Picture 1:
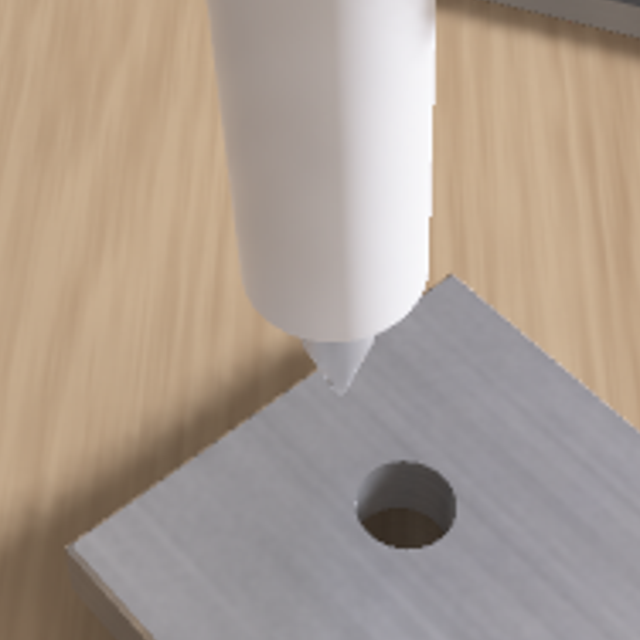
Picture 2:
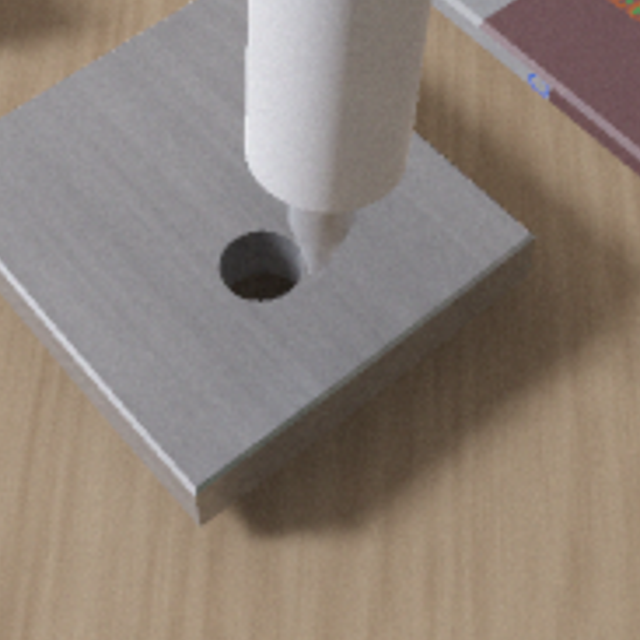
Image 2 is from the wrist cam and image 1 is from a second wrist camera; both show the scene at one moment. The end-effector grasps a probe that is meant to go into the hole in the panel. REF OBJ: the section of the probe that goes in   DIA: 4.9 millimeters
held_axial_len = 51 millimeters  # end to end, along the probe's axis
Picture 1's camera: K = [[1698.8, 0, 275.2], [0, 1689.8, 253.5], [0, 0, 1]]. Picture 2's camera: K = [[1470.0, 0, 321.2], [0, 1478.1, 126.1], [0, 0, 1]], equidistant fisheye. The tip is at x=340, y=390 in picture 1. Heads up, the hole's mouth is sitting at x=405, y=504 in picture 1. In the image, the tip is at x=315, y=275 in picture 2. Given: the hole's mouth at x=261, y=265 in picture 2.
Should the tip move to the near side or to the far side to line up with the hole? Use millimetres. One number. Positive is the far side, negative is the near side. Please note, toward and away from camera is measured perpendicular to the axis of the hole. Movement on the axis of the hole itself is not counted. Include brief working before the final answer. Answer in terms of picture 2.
Picture 2: tip at x=315, y=275, hole at x=261, y=265
Picture 1: tip at x=340, y=390, hole at x=405, y=504
Let g be the gap along the axis, d the offset away from picture 2's camera, and s the offset to the right in picture 2
s ≈ 4.4 mm
In picture 2 it looks -1.0 mm out along the axis: 0.55 g + 0.83 d - 0.03 s = -1.0
In picture 1 it looks 7.1 mm out along the axis: 0.51 g - 0.84 d - 0.16 s = 7.1
Solving: g = 6.5 mm, d = -5.3 mm
Answer: 5.3
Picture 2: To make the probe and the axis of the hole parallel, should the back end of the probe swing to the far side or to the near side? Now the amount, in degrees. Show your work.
Tip at x=315, y=275
20 mm back along its center line: x=331, y=98
If it were straight, that would be at x=314, y=110
The difference has a component of 12.0 px to the far side
At about 11.5 px/mm, that's 12.0 / 11.5 = 1.0 mm
Its back end leans asin(1.0 / 20) = 3° that way, so its tip points to the near side
Answer: Near side, 3°
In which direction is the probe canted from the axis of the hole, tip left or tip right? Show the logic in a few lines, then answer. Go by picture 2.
Tip at x=315, y=275
20 mm back along its center line: x=331, y=98
If it were straight, that would be at x=314, y=110
The difference has a component of 17.1 px right
At about 14.89 px/mm, that's 17.1 / 14.89 = 1.1 mm
Its back end leans asin(1.1 / 20) = 3° that way, so its tip points left
Answer: Left
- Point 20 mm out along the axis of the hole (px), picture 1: x=425, y=333
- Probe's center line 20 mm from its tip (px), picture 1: x=331, y=213
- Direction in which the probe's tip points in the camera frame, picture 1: [0.06, 0.59, 0.81]
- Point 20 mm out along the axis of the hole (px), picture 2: x=252, y=111
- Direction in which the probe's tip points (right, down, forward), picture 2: [-0.06, 0.67, 0.74]
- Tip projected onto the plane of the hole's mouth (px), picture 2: x=316, y=318
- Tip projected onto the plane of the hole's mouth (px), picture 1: x=337, y=441
